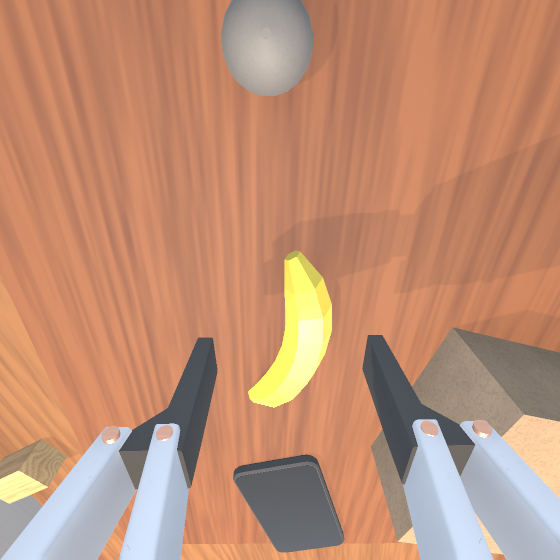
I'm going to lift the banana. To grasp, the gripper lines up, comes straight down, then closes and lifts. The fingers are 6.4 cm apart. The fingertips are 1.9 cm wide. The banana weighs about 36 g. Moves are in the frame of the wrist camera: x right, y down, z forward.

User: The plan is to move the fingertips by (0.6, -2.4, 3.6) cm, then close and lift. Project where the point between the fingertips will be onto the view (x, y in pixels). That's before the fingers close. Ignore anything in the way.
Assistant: (298, 293)

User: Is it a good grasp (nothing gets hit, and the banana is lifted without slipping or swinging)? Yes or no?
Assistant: Yes

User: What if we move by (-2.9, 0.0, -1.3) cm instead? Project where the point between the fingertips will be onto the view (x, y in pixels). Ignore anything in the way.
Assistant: (216, 361)

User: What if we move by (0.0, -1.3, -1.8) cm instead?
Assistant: (291, 329)

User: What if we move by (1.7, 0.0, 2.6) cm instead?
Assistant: (321, 341)

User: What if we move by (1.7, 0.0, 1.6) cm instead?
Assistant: (325, 346)
